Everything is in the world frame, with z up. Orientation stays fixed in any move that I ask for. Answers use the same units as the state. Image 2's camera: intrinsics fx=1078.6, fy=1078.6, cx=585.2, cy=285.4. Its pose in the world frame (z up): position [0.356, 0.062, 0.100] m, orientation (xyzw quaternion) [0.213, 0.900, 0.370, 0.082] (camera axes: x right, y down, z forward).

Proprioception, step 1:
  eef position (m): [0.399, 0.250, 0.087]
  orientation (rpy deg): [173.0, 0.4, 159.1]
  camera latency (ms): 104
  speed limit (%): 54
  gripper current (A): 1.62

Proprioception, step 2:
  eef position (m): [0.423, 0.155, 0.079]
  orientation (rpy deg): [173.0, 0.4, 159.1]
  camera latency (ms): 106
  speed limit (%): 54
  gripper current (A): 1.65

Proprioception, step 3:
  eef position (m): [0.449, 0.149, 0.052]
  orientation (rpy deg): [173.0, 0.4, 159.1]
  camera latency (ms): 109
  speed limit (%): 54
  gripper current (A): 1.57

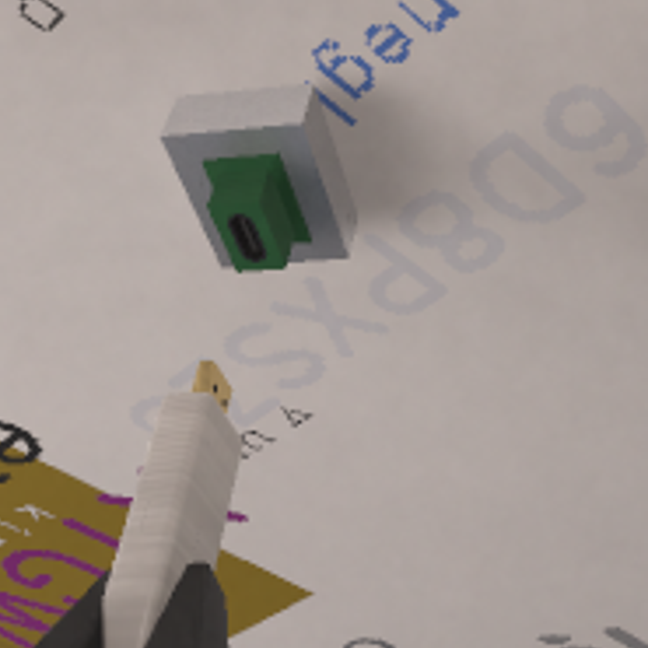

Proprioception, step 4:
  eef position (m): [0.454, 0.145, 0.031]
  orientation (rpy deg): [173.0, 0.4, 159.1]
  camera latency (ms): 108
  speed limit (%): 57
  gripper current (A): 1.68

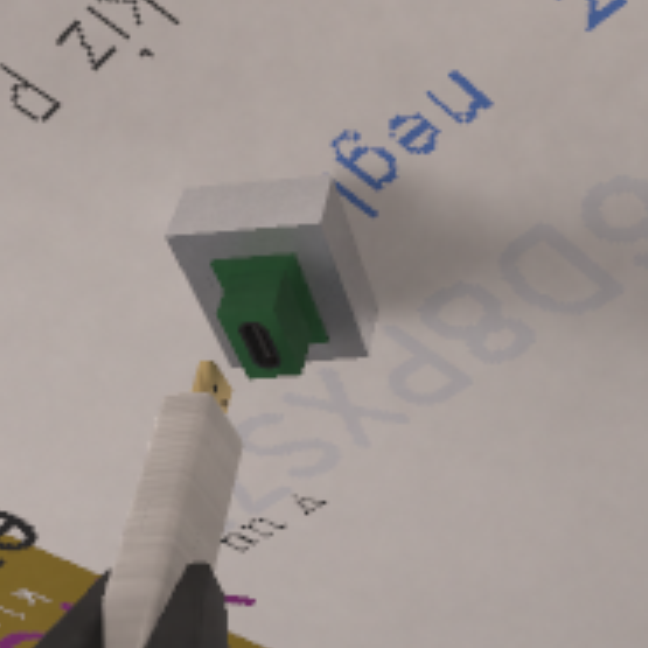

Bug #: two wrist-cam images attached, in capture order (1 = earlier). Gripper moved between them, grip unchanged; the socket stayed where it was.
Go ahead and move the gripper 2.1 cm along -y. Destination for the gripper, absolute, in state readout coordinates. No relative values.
[0.454, 0.124, 0.031]
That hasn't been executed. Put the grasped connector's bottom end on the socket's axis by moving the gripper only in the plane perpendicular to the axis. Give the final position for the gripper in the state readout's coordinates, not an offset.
[0.449, 0.146, 0.031]
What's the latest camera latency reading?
108 ms
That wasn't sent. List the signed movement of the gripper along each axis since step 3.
[0.005, -0.004, -0.021]
